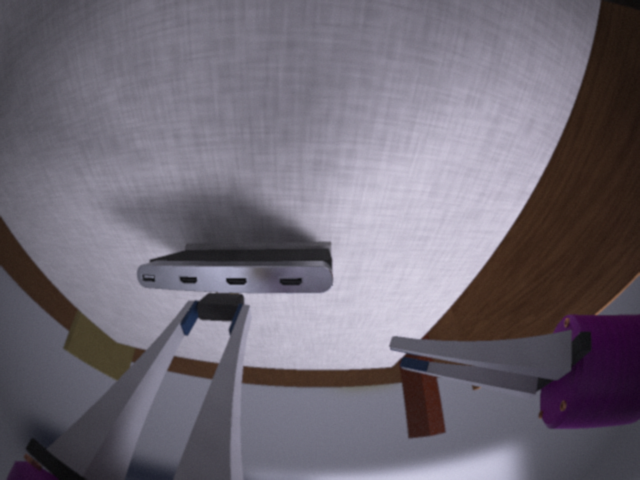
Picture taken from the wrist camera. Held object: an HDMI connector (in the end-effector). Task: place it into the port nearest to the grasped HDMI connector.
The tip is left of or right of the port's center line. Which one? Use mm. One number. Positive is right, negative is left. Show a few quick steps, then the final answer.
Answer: Tip at [228, 297], port at [236, 281]
Gap along the axis ≈ 29.4 mm
Pushed straight in, it lands at [243, 283]
Its miss has a component of 7.4 px right
Scale that way ≈ 1.46 px/mm
Offset = 7.4 / 1.46 = 5.1 mm
=> 5.1

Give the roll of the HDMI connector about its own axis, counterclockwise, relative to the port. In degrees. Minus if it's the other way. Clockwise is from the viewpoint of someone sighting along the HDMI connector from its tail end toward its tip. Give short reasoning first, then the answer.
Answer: Across its tip, its midline runs from [216, 296] to [241, 297]
Matched to the port, that would run from [216, 297] to [241, 296]
So it's rolled about 2° clockwise
=> -2

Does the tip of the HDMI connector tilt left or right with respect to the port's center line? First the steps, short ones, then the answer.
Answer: Tip at [228, 297]
20 mm back along its center line: [220, 307]
If it were straight, that would be at [215, 309]
The difference has a component of 5.6 px right
At about 1.96 px/mm, that's 5.6 / 1.96 = 2.9 mm
Its tail end leans asin(2.9 / 20) = 8° that way, so its tip points left
=> Left
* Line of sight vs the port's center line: 23°
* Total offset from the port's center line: 5.2 mm
